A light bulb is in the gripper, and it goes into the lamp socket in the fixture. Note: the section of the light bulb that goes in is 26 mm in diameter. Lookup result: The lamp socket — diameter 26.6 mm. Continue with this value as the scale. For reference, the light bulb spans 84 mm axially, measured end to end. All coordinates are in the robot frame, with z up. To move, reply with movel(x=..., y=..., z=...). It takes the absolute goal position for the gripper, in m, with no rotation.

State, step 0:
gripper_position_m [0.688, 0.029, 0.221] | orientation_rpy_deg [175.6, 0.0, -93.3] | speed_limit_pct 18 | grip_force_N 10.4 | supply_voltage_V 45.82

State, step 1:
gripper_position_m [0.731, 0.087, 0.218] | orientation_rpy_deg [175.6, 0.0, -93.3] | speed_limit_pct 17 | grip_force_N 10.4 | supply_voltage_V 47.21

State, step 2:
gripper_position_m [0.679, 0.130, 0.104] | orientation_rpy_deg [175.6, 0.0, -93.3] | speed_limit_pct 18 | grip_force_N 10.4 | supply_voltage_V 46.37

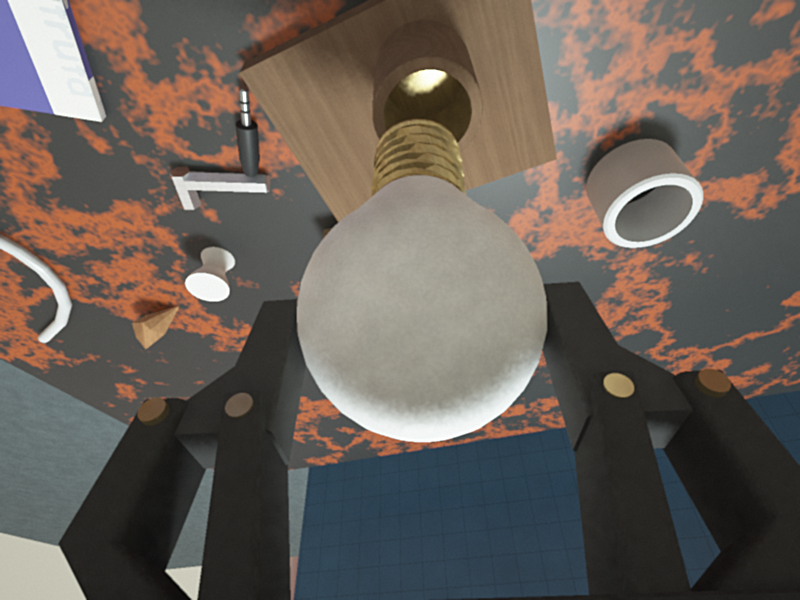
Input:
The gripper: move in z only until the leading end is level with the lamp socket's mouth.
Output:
movel(x=0.679, y=0.130, z=0.093)
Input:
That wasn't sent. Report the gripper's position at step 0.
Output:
[0.688, 0.029, 0.221]
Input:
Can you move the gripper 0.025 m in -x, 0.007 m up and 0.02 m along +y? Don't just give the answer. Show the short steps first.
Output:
Now at [0.679, 0.130, 0.104]
Move by [-0.025, 0.020, 0.007]
x: 0.679 - 0.025 = 0.654
y: 0.130 + 0.020 = 0.150
z: 0.104 + 0.007 = 0.111
Answer: movel(x=0.654, y=0.150, z=0.111)
